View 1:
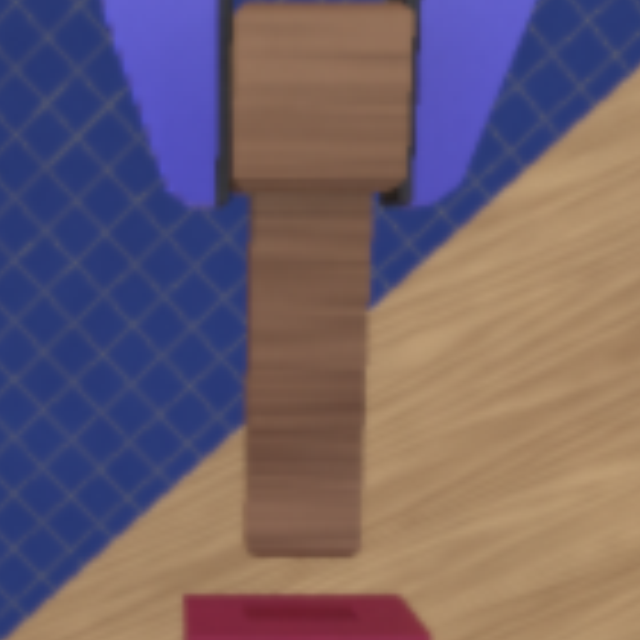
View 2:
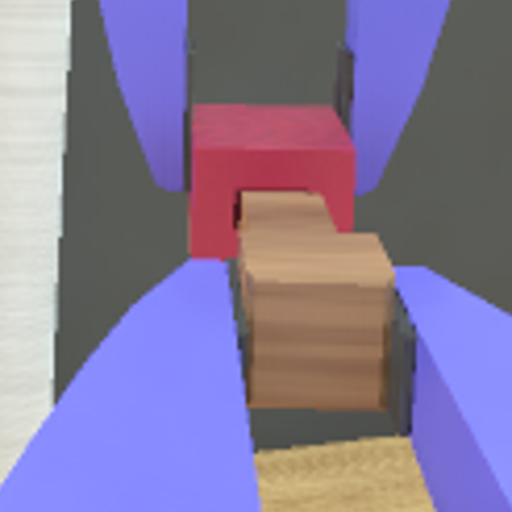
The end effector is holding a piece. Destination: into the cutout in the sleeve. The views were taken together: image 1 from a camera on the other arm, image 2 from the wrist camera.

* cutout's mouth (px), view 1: x=300, y=613
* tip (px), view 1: x=300, y=552
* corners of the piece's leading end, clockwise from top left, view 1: x=249, y=547, x=345, y=547, x=351, y=557, x=253, y=556
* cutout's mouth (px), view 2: x=272, y=210
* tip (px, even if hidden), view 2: x=279, y=211
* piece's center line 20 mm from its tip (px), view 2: x=292, y=256
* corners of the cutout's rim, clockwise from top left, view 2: x=234, y=188, x=312, y=190, x=310, y=231, x=233, y=229
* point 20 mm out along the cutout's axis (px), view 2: x=284, y=255
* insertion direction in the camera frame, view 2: [0.05, -0.23, 0.97]
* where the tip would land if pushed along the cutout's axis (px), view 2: x=276, y=197
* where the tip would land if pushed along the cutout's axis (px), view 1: x=298, y=617

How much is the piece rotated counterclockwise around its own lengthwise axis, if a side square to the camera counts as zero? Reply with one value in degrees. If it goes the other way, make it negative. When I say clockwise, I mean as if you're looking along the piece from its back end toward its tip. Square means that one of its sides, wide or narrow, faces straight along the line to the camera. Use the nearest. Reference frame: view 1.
+6

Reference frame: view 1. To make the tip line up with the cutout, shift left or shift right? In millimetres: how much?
0.2 mm right

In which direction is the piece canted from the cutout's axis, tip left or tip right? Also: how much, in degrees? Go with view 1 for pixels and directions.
0 degrees

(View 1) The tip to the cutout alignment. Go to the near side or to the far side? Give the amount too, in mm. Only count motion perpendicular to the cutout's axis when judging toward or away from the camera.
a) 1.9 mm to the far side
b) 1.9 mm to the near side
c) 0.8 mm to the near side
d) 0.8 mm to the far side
a

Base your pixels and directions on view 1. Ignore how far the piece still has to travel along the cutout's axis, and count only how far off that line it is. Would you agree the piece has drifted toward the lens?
Yes
